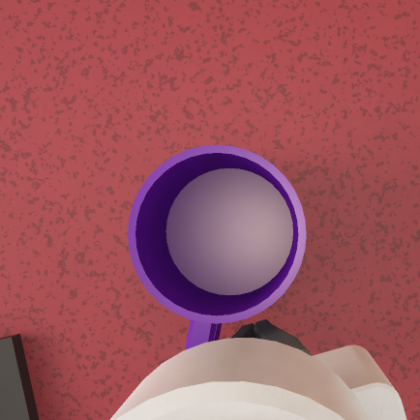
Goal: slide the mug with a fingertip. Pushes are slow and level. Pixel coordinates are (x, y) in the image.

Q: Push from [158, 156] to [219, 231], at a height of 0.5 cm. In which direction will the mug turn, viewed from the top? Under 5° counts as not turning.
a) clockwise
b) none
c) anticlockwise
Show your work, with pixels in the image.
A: In the image, it goes mostly down.
The center of mass is at [223, 244]. Projected to the push's height, it's at [227, 242].
The push's line passes through the center of mass.
Pushing down, through the center of mass, slides it with almost no turn.
Answer: b
